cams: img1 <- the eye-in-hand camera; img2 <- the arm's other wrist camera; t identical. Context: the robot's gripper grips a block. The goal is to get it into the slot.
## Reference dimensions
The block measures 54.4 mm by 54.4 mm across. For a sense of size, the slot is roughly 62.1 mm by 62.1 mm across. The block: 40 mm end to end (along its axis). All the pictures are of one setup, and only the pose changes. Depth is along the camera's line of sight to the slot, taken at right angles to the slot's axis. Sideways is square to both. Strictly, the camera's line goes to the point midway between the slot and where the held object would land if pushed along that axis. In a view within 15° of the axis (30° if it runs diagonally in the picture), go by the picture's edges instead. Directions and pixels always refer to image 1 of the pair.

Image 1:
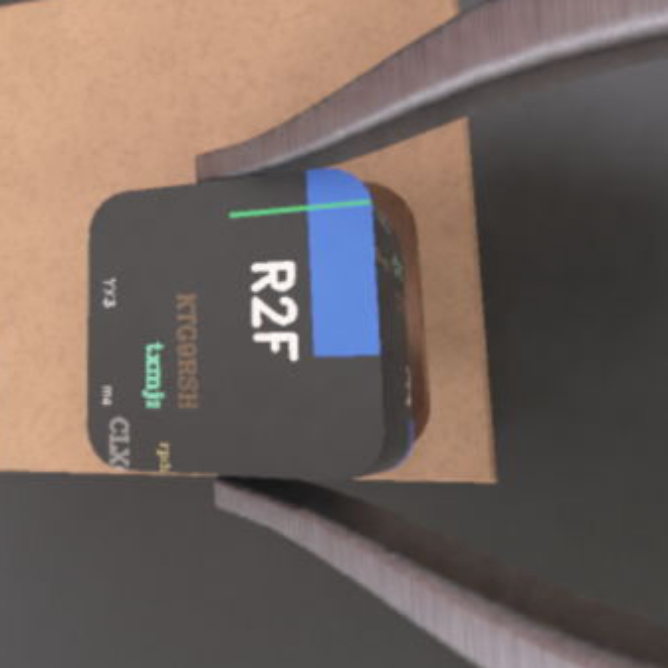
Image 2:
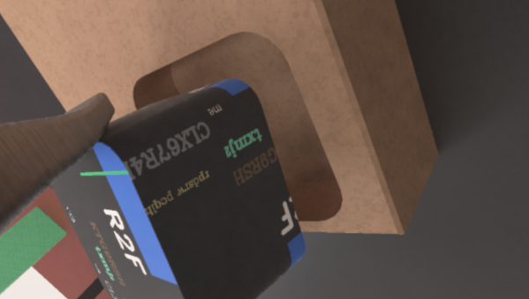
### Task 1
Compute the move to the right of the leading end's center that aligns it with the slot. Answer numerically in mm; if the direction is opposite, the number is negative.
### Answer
0

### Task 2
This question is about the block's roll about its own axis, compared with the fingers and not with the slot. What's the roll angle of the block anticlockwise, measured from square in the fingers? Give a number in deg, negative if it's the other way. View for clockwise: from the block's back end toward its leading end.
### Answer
1

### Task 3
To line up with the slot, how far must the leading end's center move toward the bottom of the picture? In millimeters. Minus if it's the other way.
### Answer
-4
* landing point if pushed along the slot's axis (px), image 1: (280, 339)

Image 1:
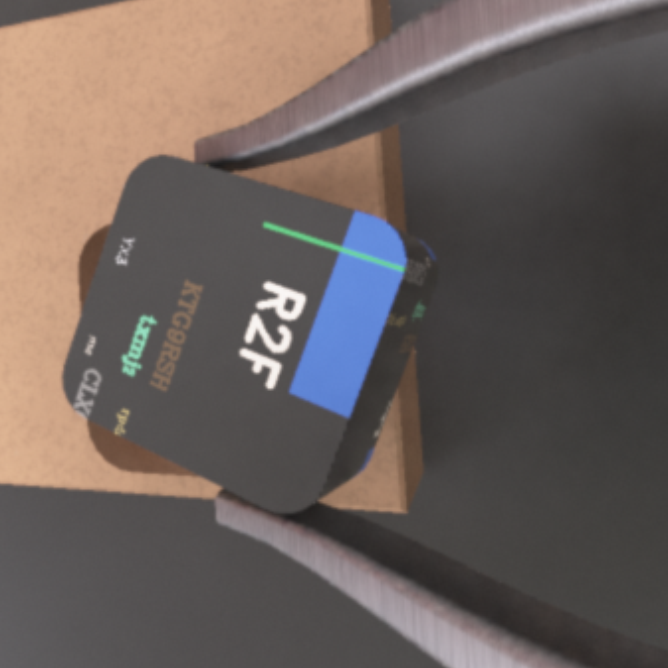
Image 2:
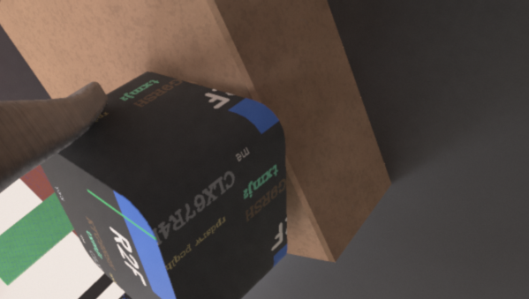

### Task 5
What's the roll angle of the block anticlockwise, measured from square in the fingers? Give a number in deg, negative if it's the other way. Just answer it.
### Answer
-22

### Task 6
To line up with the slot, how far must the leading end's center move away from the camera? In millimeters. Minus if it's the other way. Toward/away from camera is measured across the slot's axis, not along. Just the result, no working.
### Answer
21
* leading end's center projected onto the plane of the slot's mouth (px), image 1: (284, 323)

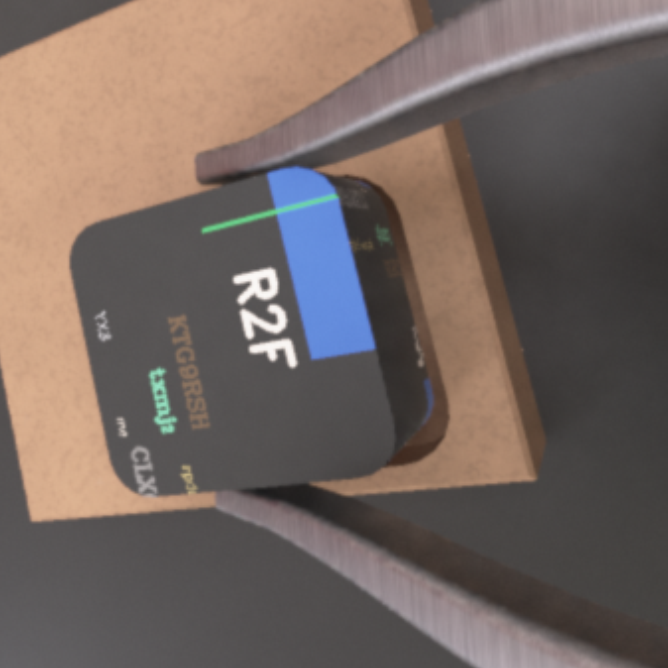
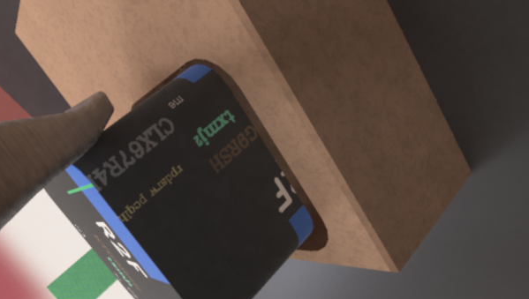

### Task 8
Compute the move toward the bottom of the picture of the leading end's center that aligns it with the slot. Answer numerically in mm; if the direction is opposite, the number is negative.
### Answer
2

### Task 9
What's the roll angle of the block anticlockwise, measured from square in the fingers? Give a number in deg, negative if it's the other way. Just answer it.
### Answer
10

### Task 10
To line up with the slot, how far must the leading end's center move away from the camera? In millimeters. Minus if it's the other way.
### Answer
2
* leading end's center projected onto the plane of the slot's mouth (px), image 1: (281, 322)

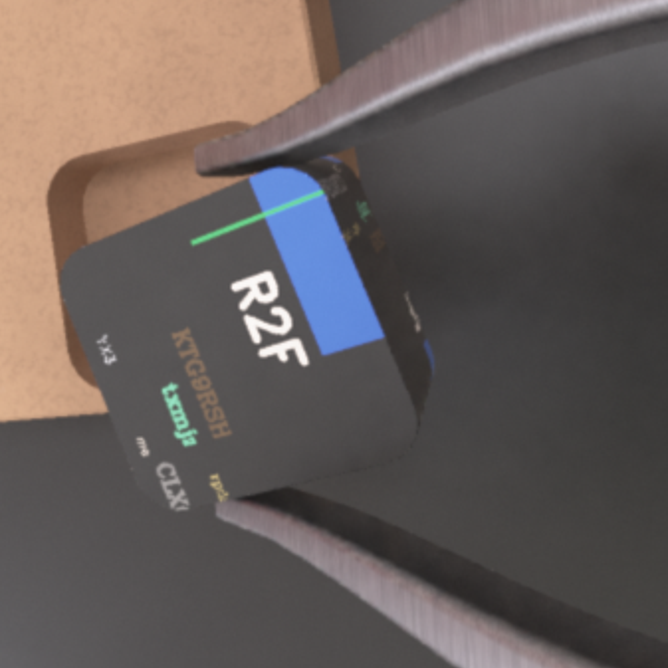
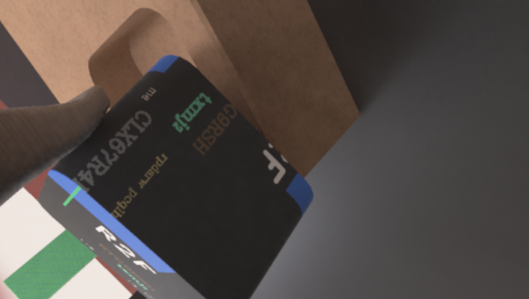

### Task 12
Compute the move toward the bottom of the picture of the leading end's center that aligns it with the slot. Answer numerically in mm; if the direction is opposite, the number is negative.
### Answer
-13

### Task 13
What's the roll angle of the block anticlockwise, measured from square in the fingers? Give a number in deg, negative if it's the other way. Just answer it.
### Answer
17

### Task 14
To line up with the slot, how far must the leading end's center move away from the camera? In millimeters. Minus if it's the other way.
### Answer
28
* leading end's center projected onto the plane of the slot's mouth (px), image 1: (284, 303)

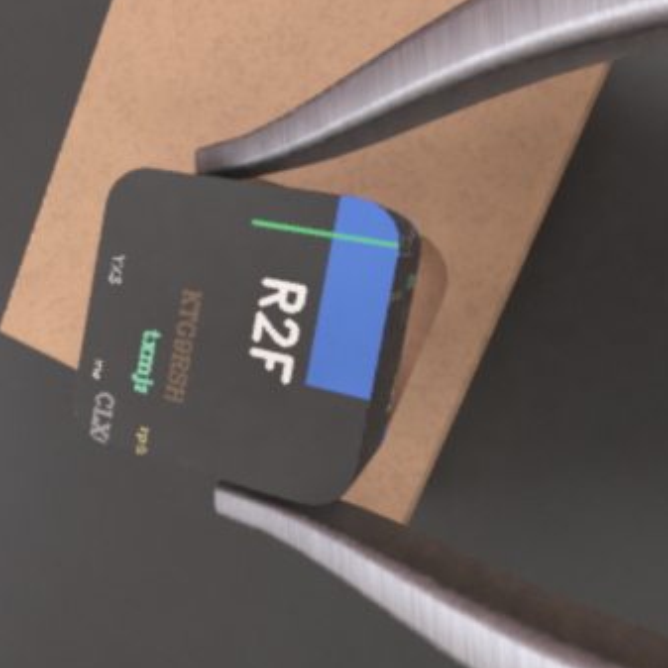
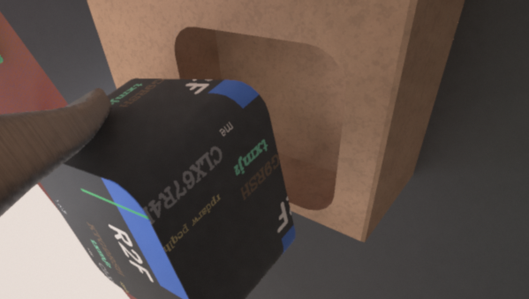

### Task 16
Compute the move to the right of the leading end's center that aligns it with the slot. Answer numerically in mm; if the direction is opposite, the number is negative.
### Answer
-3

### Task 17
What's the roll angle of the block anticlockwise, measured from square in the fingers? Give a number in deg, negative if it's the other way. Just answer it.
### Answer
-14

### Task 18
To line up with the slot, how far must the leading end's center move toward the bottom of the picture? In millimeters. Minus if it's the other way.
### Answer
2
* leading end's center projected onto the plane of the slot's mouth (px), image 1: (298, 310)

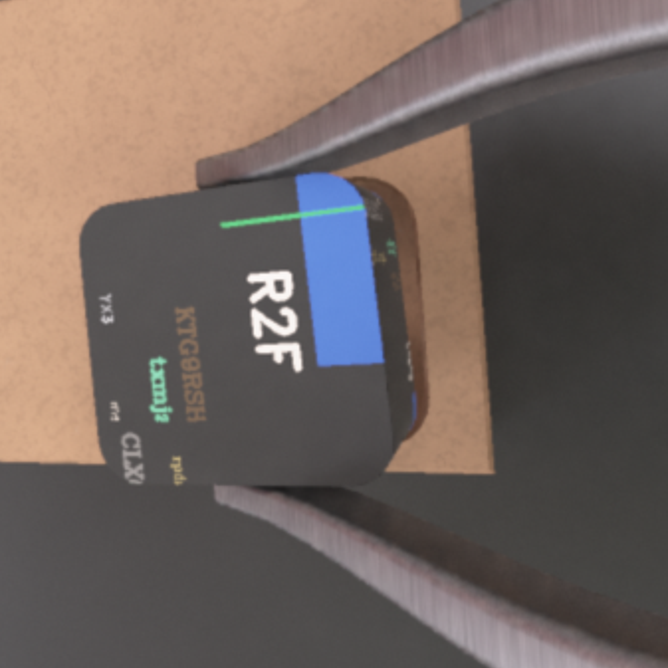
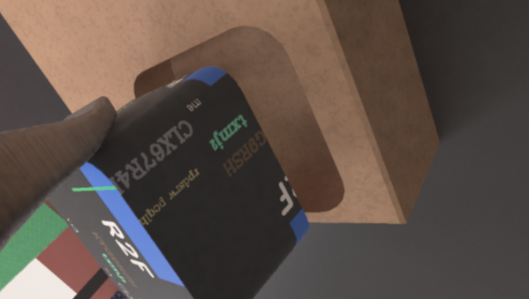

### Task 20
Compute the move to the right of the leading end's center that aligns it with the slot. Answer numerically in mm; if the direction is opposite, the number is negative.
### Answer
0

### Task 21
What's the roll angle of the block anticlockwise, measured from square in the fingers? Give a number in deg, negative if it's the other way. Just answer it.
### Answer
3

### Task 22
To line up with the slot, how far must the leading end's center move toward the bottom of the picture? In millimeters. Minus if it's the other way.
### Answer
0
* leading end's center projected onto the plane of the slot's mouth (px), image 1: (279, 316)
